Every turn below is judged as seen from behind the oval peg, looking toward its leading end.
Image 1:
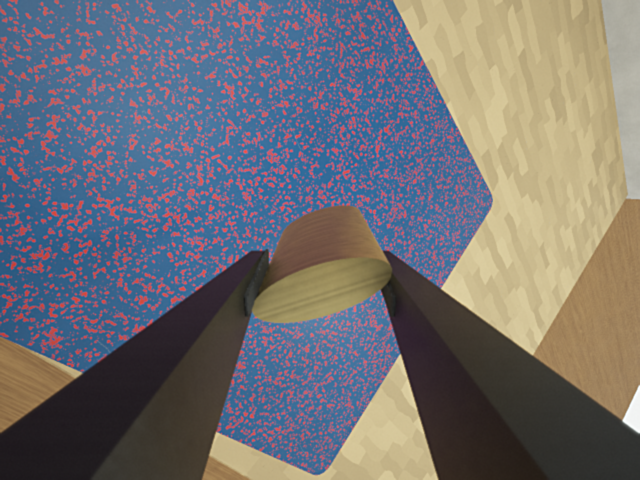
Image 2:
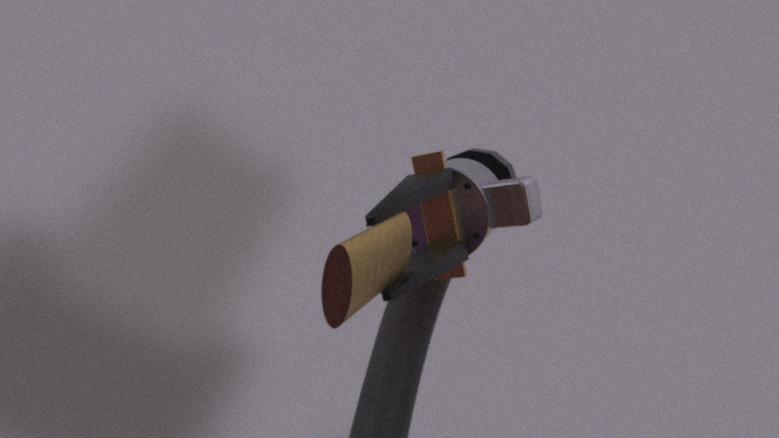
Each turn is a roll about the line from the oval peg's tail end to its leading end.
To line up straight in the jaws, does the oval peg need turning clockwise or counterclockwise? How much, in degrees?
19° clockwise
